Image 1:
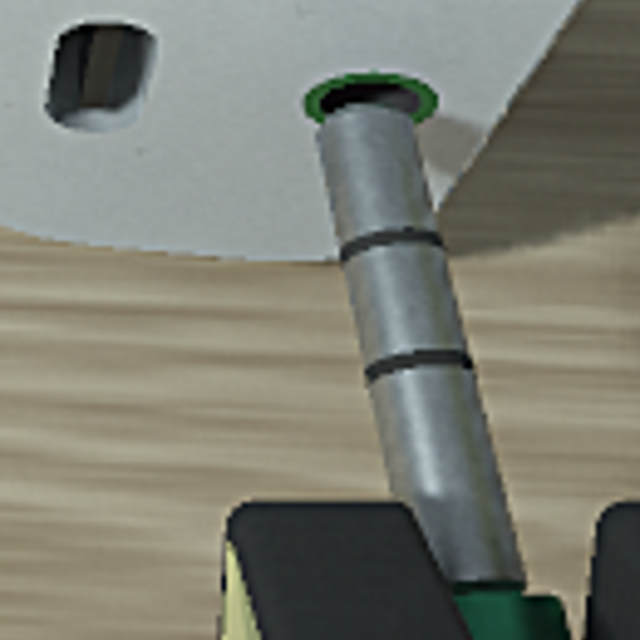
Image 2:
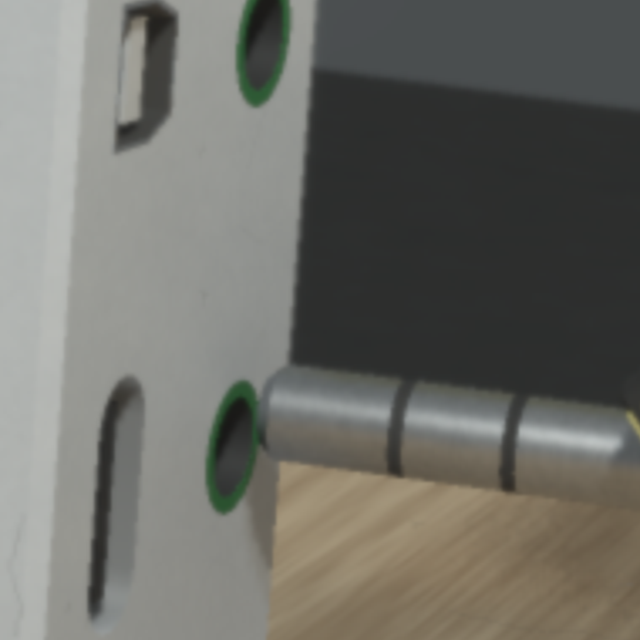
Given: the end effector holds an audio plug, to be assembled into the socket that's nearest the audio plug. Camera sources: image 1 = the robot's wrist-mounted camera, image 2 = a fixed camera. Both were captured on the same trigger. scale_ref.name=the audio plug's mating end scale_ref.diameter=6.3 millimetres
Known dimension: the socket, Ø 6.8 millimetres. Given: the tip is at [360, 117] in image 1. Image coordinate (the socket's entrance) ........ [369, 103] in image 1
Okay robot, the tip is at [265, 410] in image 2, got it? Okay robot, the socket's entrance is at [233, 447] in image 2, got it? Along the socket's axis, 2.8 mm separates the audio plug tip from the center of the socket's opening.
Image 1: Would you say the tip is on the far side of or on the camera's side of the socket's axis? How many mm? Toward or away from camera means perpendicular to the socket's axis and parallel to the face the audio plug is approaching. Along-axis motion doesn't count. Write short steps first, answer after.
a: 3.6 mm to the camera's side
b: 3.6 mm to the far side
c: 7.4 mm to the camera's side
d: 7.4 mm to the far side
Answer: Image 1: tip at [360, 117], socket at [369, 103]
Image 2: tip at [265, 410], socket at [233, 447]
Let g be the gap along the axis, d the offset away from image 1's camera, and s the offset to the right in image 1
s ≈ -0.7 mm
In image 1 it looks 0.9 mm out along the axis: 0.89 g + 0.45 d = 0.9
In image 2 it looks -2.7 mm across the axis (down is positive): 0.86 d - 0.51 s = -2.7
Solving: g = 2.8 mm, d = -3.6 mm
Final answer: a

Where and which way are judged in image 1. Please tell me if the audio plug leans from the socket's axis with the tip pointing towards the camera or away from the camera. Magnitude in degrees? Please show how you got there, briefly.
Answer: If it were straight, the audio plug would be seen about 64° from end-on
It's seen about 66° from end-on
Its tail end leans 66 - 64 = 2° away from the camera, so its tip points towards the camera
Final answer: 2° towards

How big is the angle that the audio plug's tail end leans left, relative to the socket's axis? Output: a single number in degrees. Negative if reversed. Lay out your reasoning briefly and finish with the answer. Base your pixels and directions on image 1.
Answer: Tip at [360, 117]
20 mm back along its center line: [431, 425]
If it were straight, that would be at [386, 424]
The difference has a component of 45.1 px right
At about 17.59 px/mm, that's 45.1 / 17.59 = 2.6 mm
Its tail end leans asin(2.6 / 20) = 7° that way, so its tip points left
Final answer: -7

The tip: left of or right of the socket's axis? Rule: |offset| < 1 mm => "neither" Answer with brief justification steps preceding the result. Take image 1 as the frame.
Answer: Tip at [360, 117], socket at [369, 103]
Gap along the axis ≈ 2.8 mm
Pushed straight in, it lands at [357, 79]
Its miss has a component of 10.2 px left
Scale that way ≈ 15.16 px/mm
Offset = 10.2 / 15.16 = 0.7 mm
Final answer: neither

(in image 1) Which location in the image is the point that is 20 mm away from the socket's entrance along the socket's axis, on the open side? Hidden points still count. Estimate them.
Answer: [395, 396]

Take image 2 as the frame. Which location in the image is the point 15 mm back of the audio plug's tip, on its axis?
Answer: [487, 440]

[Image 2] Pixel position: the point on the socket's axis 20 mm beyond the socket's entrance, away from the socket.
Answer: [515, 495]

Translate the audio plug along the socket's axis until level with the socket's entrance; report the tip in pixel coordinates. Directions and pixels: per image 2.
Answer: [227, 404]
